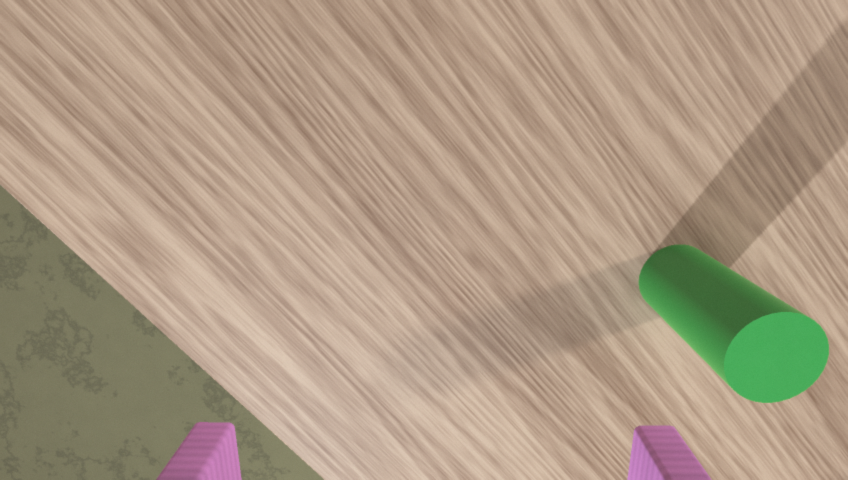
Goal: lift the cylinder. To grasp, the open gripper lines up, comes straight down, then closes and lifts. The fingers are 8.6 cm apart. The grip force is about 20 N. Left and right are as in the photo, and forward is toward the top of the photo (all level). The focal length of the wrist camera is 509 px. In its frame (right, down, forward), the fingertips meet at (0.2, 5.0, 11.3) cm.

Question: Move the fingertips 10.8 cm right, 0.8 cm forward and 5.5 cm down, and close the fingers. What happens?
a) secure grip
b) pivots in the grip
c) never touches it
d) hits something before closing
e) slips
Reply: a

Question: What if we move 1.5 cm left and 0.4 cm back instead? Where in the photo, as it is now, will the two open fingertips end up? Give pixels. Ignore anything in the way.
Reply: (177, 475) and (560, 479)

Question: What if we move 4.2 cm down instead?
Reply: (291, 363) and (576, 365)

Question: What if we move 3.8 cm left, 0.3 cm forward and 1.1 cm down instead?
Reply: (100, 419) and (455, 421)

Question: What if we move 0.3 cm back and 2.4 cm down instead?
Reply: (274, 409) and (593, 412)

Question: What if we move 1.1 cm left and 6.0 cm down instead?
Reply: (273, 336) and (529, 337)

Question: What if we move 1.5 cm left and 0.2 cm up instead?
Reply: (169, 466) and (560, 470)

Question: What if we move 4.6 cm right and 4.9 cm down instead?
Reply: (442, 354) and (719, 355)
